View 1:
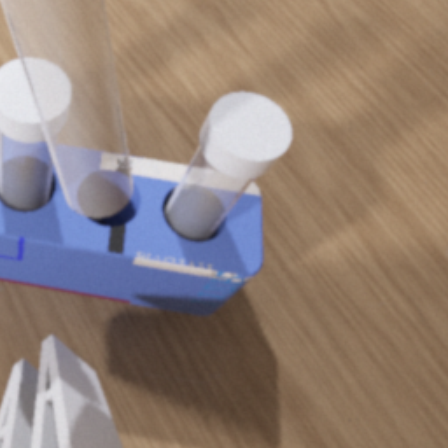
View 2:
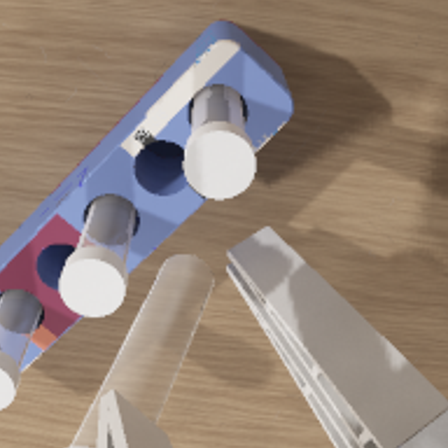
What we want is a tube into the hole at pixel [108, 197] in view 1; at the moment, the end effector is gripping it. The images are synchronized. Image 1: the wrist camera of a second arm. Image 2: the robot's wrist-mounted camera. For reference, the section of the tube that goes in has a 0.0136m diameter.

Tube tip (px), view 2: (188, 274)
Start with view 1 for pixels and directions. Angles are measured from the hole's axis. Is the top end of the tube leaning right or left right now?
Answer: Left
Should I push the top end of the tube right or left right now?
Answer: Right
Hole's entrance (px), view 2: (163, 168)
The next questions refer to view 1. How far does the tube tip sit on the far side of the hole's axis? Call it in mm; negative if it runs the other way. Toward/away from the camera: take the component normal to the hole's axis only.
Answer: -17.1
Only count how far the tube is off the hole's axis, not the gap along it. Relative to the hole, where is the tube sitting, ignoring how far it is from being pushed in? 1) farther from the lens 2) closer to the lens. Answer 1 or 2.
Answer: 2
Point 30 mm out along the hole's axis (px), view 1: (130, 135)
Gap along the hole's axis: 33.6 mm
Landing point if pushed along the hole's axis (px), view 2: (192, 218)
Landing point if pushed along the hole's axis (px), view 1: (80, 252)
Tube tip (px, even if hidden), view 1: (99, 190)
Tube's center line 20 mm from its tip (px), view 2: (165, 325)
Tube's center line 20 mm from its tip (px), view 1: (83, 127)
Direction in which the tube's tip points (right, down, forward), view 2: [0.38, -0.50, 0.78]
